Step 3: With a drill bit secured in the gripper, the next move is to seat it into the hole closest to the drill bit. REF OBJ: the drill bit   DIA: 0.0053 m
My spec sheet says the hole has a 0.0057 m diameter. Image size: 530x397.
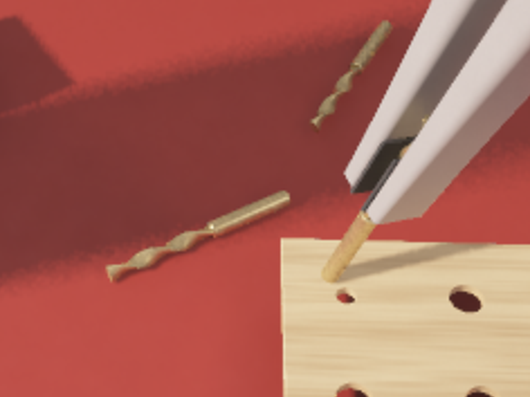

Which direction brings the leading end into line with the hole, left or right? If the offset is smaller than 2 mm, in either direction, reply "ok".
right
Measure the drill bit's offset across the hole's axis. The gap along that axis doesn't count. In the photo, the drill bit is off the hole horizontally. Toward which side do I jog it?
The right side
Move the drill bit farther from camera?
No
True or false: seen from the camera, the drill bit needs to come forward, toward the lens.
True
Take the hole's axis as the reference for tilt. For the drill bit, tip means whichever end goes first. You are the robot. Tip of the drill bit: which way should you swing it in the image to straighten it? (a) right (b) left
a
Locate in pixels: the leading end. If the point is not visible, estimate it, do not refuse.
(328, 276)
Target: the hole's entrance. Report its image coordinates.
(346, 295)
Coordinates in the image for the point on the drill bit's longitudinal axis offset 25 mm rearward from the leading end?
(366, 221)
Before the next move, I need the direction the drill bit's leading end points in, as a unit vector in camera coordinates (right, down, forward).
[-0.29, 0.56, 0.77]
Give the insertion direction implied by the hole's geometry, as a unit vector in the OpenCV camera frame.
[-0.01, 0.62, 0.78]
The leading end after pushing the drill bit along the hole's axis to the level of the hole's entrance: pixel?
(328, 278)
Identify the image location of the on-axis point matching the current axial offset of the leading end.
(346, 294)
